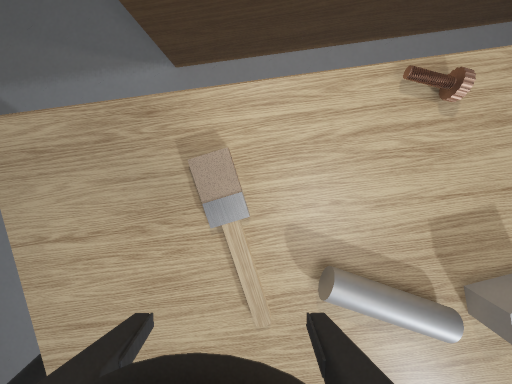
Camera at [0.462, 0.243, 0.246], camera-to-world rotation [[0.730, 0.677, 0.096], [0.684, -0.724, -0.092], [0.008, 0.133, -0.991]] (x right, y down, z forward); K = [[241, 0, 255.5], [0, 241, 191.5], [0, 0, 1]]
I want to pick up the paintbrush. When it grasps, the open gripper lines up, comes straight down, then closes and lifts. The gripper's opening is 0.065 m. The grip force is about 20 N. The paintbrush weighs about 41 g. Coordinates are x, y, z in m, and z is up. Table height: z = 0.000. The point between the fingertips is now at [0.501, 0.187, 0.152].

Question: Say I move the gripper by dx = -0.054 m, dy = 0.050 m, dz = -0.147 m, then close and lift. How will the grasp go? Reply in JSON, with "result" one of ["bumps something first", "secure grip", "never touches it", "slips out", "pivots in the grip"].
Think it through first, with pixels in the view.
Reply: Open fingertips: [206, 153] and [271, 153]
Their height above the table: 0.005 m
Way in: a finger hits the paintbrush at [203, 156].
Answer: {"result": "bumps something first"}
